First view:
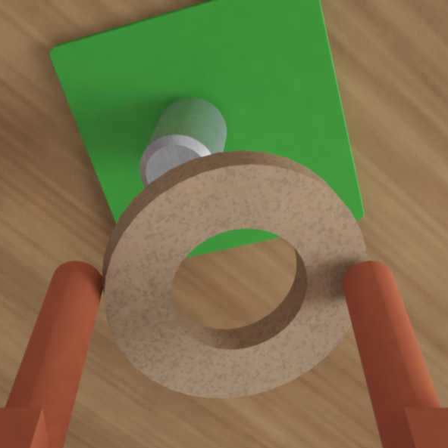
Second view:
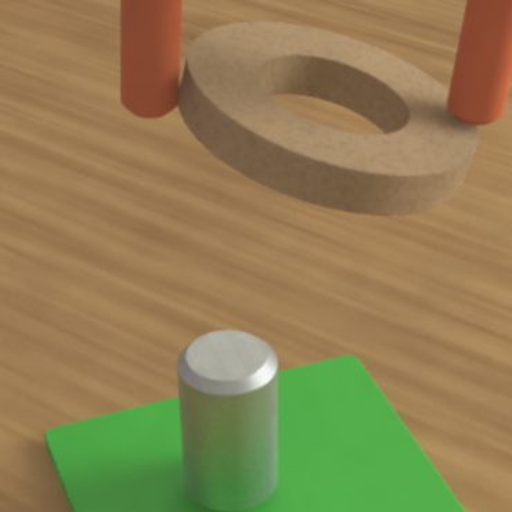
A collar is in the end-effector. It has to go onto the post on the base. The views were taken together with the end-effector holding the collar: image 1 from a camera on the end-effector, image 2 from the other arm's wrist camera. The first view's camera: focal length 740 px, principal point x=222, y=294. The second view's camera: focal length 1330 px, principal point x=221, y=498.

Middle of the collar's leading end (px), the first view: x=231, y=273
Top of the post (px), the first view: x=177, y=175
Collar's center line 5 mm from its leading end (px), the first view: x=236, y=285
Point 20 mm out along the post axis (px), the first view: x=165, y=207
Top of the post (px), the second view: x=226, y=354
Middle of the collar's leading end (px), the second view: x=321, y=133
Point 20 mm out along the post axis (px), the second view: x=224, y=271
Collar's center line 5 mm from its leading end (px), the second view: x=330, y=107
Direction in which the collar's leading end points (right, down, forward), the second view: [-0.25, 0.72, 0.65]
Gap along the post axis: 48.5 mm
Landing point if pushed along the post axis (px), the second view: x=315, y=352
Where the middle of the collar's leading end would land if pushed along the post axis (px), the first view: x=245, y=180
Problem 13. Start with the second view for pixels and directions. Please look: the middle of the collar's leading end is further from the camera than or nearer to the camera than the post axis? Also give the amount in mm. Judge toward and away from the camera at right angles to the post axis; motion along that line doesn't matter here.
Further, 0.8 mm
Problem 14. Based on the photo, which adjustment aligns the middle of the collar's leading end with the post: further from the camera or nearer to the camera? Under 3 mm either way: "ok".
ok
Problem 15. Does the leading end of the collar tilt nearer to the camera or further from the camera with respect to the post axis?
Nearer
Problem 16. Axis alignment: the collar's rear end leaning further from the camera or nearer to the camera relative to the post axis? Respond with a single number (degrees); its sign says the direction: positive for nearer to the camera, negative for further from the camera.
-2
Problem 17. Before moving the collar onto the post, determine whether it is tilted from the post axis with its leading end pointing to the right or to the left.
Left
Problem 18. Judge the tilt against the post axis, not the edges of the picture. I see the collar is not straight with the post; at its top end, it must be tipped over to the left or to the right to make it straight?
It must be tipped to the left.
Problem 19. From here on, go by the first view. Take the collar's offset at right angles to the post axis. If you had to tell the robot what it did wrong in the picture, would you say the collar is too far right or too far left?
I'd say it's too far right.
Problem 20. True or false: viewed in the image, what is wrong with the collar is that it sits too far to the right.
True
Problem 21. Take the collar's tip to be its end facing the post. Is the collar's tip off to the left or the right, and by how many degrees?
The left, 15°
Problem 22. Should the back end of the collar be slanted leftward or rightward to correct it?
It should be slanted leftward.
